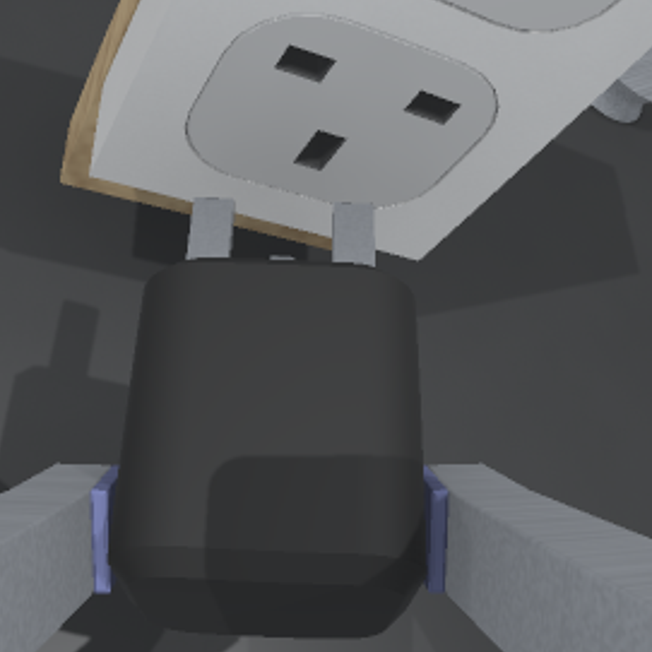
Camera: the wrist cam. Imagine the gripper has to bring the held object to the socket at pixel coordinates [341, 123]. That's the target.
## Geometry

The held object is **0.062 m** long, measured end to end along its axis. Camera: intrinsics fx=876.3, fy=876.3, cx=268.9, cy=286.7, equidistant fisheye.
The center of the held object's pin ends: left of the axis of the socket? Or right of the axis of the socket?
left
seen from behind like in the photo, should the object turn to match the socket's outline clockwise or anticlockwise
clockwise
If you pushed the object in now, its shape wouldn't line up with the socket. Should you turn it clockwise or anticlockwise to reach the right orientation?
Turn it clockwise.
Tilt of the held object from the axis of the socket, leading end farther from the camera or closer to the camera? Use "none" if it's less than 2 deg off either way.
farther
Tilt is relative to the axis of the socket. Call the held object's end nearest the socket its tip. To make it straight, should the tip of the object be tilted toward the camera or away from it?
The tip should be tilted 4° toward the camera.
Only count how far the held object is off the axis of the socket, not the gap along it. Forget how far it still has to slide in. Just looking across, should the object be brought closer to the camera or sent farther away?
closer
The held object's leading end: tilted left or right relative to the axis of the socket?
right
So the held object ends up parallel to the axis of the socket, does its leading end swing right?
no
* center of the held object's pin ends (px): [282, 242]
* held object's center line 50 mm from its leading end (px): [269, 529]
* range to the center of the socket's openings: 13.8 cm
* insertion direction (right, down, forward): [0.00, -0.86, 0.51]
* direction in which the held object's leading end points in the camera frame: [0.04, -0.82, 0.56]
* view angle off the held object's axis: 53 deg
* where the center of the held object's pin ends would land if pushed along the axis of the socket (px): [282, 195]
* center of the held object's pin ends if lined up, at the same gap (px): [344, 173]
